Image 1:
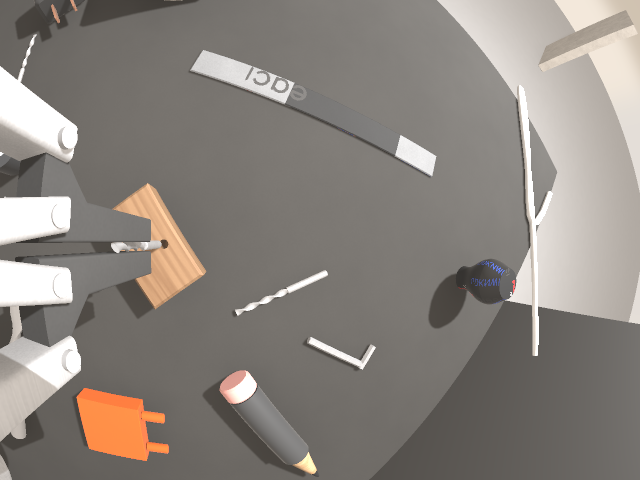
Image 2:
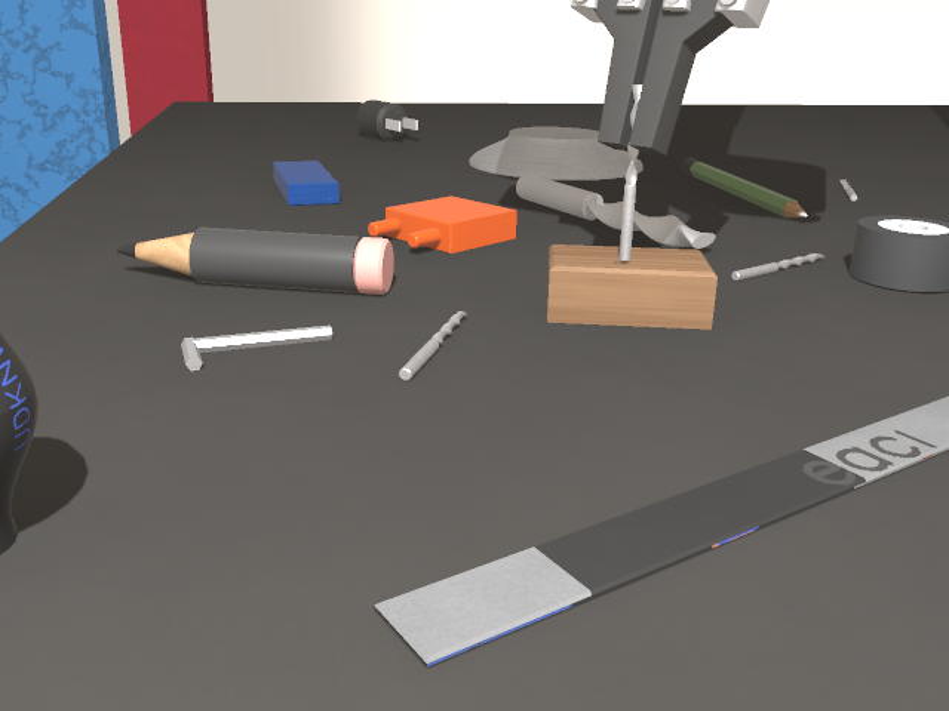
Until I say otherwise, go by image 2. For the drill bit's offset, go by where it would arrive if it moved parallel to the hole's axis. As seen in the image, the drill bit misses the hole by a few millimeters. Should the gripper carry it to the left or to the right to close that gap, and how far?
To the left, 1.0 mm

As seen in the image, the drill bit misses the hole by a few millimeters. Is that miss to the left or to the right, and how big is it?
To the right, 1.0 mm

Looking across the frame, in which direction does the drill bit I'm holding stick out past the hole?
To the right.

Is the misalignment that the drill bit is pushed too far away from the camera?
Yes

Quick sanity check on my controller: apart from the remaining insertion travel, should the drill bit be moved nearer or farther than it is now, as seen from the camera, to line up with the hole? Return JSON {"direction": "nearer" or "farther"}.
{"direction": "nearer"}

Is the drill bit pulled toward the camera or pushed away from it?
pushed
